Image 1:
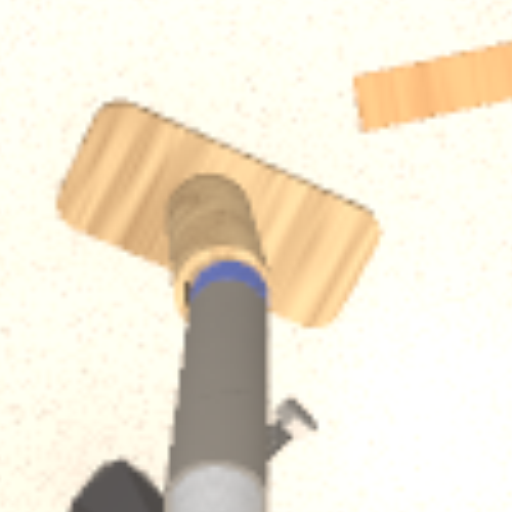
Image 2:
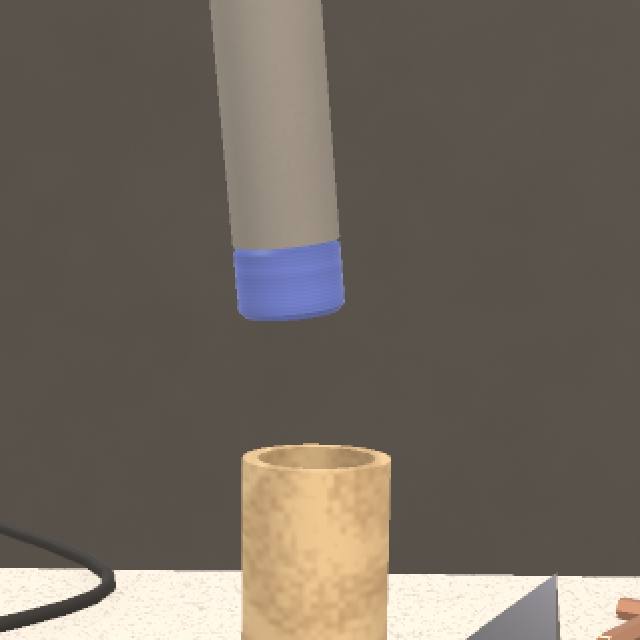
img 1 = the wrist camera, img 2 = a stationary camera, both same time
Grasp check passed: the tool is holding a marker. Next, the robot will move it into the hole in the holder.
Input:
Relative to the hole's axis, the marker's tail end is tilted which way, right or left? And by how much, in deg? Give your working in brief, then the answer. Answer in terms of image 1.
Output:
Leading end at (229, 295)
50 mm back along its center line: (223, 400)
If it were straight, that would be at (251, 401)
The difference has a component of 27.7 px left
At about 5.36 px/mm, that's 27.7 / 5.36 = 5.2 mm
Its tail end leans asin(5.2 / 50) = 6° that way, so its leading end points right
=> Left, 6°
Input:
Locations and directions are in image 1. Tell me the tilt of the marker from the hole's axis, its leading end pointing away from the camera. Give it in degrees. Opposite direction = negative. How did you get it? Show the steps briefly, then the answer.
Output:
Leading end at (229, 295)
50 mm back along its center line: (223, 400)
If it were straight, that would be at (251, 401)
The difference has a component of 4.9 px towards the camera
At about 4.68 px/mm, that's 4.9 / 4.68 = 1.0 mm
Its tail end leans asin(1.0 / 50) = 1° that way, so its leading end points away from the camera
=> 1
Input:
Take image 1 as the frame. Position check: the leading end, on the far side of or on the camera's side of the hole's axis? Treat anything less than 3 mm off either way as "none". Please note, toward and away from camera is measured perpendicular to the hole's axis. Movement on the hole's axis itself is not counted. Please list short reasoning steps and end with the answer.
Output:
Image 1: leading end at (229, 295), hole at (223, 292)
Image 2: leading end at (292, 312), hole at (316, 457)
Let g be the gap along the axis, d the offset away from image 1's camera, and s the offset to the right in image 1
s ≈ 1.4 mm
In image 1 it looks 0.9 mm out along the axis: 0.4 g + 0.92 d = 0.9
In image 2 it looks 23.5 mm out along the axis: 0.98 g - 0.15 d + 0.11 s = 23.5
Solving: g = 22.5 mm, d = -8.8 mm
=> Camera's side
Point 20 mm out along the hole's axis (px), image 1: (230, 327)
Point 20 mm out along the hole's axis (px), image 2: (318, 333)
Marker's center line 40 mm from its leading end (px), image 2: (270, 61)
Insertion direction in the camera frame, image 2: [0.00, 0.97, 0.23]
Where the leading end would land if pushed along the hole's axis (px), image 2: (290, 448)
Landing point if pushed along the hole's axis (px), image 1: (222, 257)
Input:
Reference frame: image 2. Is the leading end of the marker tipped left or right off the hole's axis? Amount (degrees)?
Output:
Right, 5°
